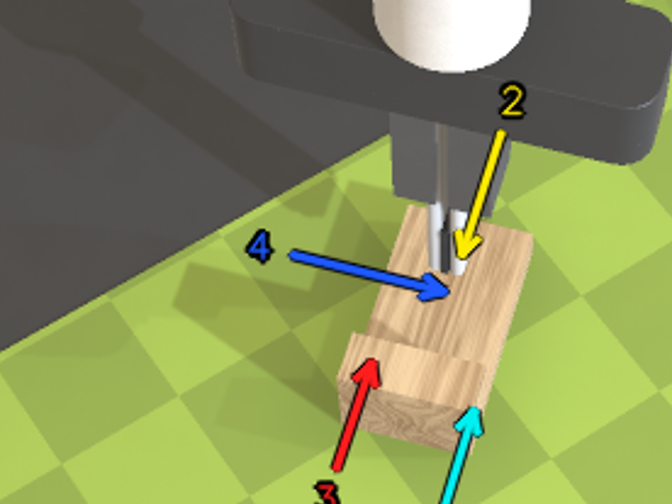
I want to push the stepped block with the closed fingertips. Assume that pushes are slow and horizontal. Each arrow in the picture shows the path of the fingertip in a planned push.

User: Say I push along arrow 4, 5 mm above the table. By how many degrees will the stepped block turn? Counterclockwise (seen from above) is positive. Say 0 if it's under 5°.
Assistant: -27
